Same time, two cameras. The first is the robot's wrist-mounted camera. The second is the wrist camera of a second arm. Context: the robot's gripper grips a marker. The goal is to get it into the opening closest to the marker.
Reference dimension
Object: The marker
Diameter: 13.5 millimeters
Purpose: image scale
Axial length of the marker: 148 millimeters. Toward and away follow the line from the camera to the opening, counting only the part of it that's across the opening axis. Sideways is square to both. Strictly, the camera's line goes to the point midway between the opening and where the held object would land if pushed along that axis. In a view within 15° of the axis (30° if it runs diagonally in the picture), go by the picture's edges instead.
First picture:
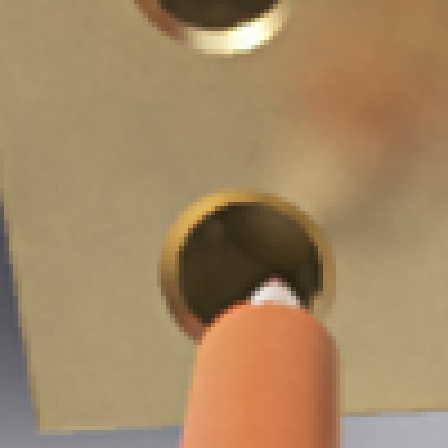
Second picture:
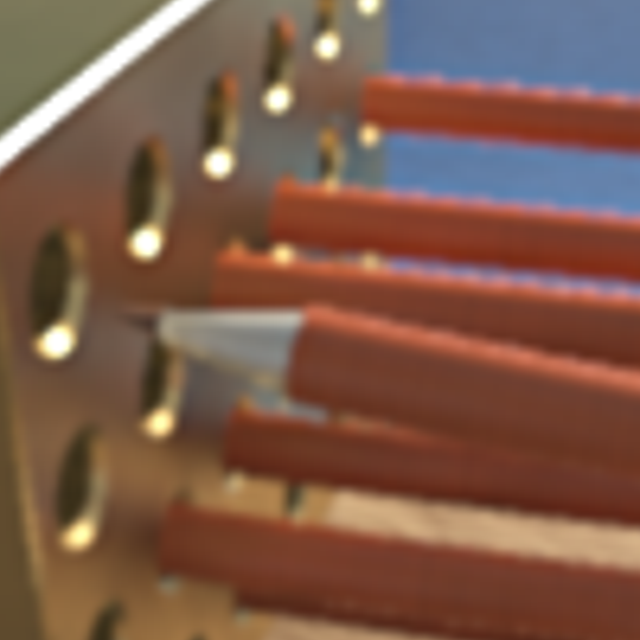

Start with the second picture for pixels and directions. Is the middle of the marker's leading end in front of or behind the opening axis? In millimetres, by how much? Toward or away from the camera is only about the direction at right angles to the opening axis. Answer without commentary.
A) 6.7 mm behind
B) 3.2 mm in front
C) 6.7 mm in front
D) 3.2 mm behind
D
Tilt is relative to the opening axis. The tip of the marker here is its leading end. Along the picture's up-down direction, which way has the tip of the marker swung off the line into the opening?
Upward
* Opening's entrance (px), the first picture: [247, 277]
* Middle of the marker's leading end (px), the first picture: [276, 284]
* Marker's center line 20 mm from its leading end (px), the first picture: [271, 346]
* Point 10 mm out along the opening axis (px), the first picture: [236, 302]
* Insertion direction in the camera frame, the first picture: [-0.01, -0.38, 0.92]
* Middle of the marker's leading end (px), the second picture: [120, 316]
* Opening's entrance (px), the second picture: [58, 286]
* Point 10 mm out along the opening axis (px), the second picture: [123, 294]
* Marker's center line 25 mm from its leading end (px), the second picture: [287, 353]
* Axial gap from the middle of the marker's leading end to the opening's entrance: 8.7 mm
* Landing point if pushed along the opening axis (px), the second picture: [65, 309]
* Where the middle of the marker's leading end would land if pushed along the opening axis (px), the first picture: [285, 263]
